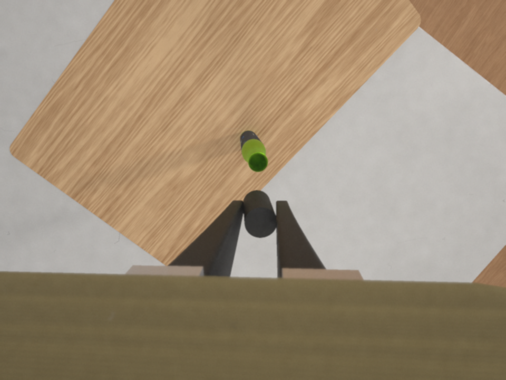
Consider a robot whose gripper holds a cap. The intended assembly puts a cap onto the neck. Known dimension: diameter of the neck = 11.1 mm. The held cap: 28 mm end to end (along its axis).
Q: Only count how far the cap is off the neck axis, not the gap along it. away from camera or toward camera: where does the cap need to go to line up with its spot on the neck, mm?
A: toward camera, 22.2 mm
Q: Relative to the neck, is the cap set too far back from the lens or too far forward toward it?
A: Too far back from the lens, 22.2 mm.
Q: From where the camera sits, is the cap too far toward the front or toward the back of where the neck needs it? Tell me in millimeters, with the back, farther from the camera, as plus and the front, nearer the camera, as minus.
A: +22.2 mm
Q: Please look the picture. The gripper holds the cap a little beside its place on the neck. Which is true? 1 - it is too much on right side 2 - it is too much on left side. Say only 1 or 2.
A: 2
